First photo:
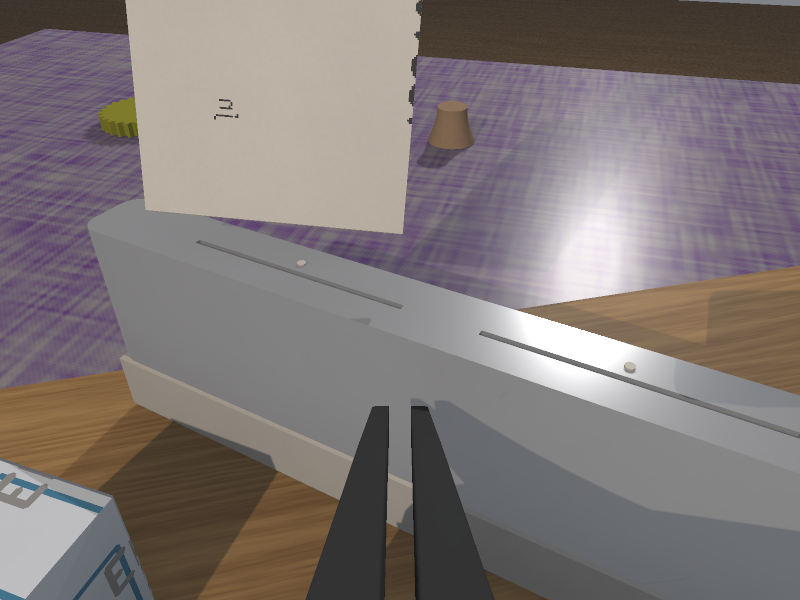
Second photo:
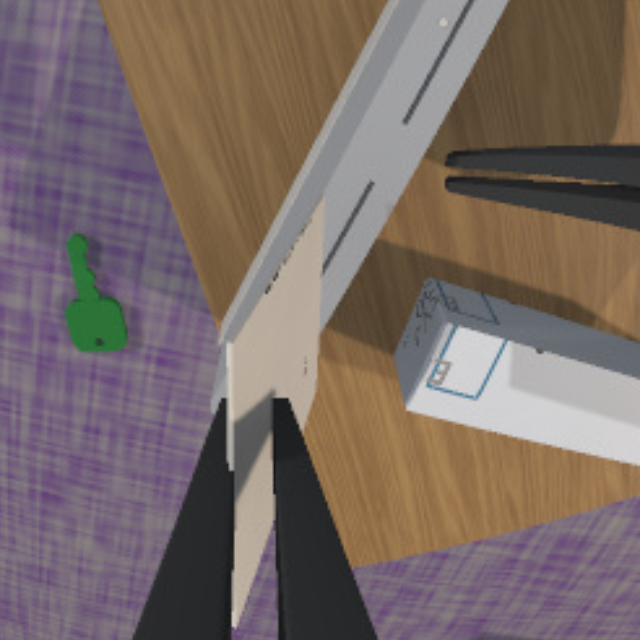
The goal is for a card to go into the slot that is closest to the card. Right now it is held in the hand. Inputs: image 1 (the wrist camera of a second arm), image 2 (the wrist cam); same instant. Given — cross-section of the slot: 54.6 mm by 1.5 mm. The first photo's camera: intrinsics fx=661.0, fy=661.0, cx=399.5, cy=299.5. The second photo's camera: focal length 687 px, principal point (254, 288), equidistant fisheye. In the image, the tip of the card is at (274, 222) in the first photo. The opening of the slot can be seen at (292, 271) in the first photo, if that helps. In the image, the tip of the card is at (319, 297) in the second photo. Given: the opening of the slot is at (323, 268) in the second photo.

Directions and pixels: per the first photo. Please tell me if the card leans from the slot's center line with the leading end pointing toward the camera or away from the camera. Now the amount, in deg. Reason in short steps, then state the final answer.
If it were straight, the card would be seen about 62° from end-on
It's seen about 70° from end-on
Its back end leans 70 - 62 = 8° away from the camera, so its leading end points toward the camera
So: Toward, 8°
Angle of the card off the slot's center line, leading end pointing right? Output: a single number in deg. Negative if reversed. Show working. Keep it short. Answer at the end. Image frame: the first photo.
Leading end at (274, 222)
30 mm back along its center line: (273, 71)
If it were straight, that would be at (254, 77)
The difference has a component of 19.2 px right
At about 5.46 px/mm, that's 19.2 / 5.46 = 3.5 mm
Its back end leans asin(3.5 / 30) = 7° that way, so its leading end points left
So: -7
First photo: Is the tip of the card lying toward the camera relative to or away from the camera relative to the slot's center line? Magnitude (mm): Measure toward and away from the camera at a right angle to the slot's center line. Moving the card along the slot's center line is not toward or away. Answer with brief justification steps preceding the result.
The first photo: leading end at (274, 222), slot at (292, 271)
The second photo: leading end at (319, 297), slot at (323, 268)
Let g be the gap along the axis, d the offset away from the first photo's camera, and s the offset to the right in the first photo
s ≈ -2.4 mm
In the first photo it looks 10.7 mm out along the axis: 0.84 g + 0.54 d + 0.01 s = 10.7
In the second photo it looks -1.8 mm across the axis (right is positive): -0.99 d - 0.16 s = -1.8
Solving: g = 11.3 mm, d = 2.2 mm
So: Away, 2.2 mm
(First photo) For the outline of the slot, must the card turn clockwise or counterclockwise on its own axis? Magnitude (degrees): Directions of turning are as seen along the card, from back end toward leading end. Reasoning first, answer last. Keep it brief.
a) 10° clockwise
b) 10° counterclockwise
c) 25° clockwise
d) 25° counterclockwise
Across its leading end, its midline runs from (153, 210) to (396, 233)
Matched to the slot, that would run from (183, 196) to (379, 251)
So it's rolled about 25° counterclockwise
So: c
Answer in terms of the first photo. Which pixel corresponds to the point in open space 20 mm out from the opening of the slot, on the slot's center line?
(281, 187)
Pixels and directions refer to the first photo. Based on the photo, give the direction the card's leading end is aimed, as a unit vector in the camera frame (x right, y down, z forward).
[-0.08, 0.90, 0.44]
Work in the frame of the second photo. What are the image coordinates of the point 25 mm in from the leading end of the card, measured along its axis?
(302, 337)
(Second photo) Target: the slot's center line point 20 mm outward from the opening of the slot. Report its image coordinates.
(326, 302)
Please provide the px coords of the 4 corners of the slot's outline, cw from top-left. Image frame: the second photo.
(368, 183), (373, 185), (282, 346), (278, 344)
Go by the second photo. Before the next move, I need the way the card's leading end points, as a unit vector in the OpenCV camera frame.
[0.23, -0.35, 0.91]
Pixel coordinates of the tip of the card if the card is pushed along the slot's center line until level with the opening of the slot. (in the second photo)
(318, 278)
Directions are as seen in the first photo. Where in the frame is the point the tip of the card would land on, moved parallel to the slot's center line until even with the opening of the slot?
(280, 267)
